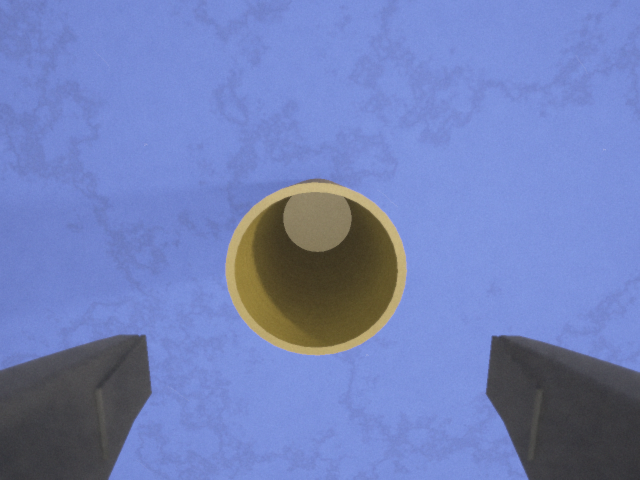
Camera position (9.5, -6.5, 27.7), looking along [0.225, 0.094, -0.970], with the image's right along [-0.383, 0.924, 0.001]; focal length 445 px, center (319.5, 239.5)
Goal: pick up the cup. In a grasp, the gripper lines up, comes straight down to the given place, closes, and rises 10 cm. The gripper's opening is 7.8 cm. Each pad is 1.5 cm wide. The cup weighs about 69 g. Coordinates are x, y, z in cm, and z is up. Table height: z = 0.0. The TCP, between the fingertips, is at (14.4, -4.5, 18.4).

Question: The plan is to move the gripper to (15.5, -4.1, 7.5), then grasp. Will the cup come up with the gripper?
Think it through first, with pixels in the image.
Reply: Open fingertips: (235, 267) and (399, 268)
Their height above the table: 7.5 cm
Way in: clear.
The fingers overlap it by 3.6 cm from their tips.
Width at the pads: 6.8 cm
Once gripped, the pads press on it head-on.
Weight: about 69 g
Center of mass: (316, 238), 0.9 cm horizontally from the middle of where it's gripped
The pads can hold that.
Answer: Yes

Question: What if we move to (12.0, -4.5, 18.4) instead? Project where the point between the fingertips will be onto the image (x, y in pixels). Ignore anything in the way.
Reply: (360, 272)
